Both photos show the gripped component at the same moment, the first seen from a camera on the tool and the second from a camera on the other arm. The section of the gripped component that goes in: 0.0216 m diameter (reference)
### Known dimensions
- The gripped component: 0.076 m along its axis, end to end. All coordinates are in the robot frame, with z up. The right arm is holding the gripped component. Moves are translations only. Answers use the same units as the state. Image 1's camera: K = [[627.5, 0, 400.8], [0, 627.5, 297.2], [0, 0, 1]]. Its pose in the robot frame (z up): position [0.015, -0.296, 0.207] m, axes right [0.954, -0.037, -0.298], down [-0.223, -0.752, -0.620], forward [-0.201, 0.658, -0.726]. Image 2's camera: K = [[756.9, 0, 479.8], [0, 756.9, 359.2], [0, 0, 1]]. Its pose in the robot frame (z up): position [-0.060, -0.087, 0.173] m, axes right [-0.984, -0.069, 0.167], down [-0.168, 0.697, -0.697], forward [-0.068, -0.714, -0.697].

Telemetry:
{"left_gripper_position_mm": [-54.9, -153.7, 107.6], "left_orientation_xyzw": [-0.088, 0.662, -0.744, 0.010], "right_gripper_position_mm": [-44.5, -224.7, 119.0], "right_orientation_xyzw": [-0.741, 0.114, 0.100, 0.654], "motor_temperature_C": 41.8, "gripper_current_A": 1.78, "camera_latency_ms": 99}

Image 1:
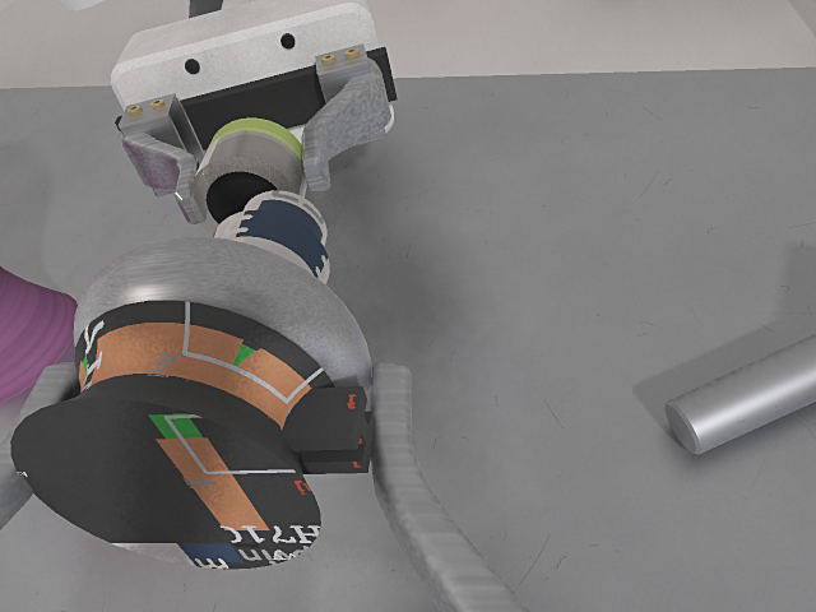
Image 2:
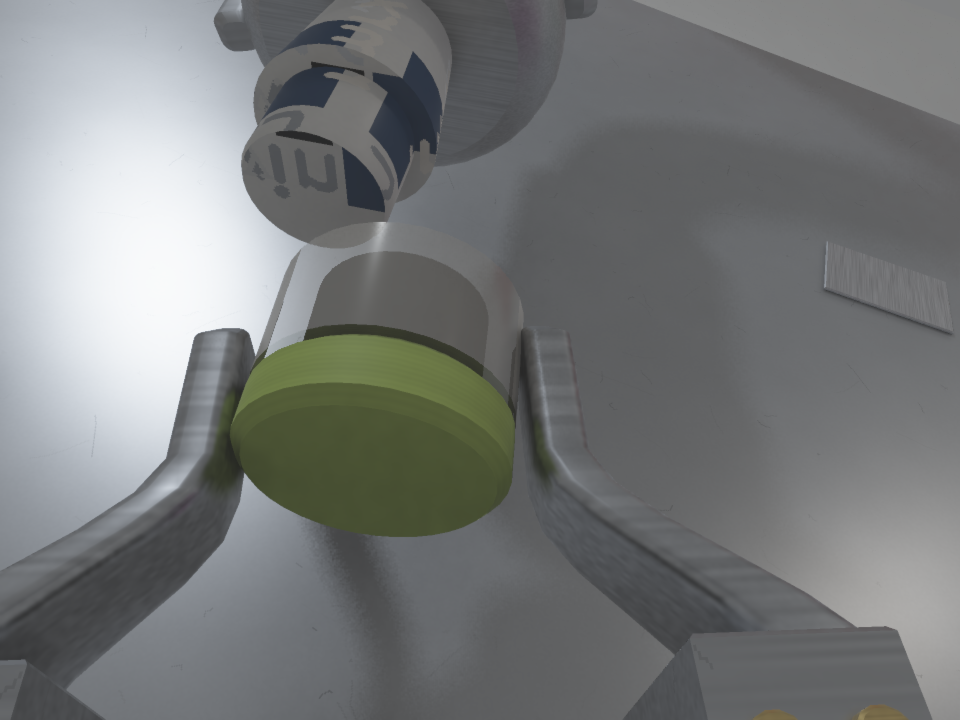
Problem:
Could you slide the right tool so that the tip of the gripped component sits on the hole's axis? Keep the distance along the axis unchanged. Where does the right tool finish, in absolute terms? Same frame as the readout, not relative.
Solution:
[-60.0, -224.9, 117.6]
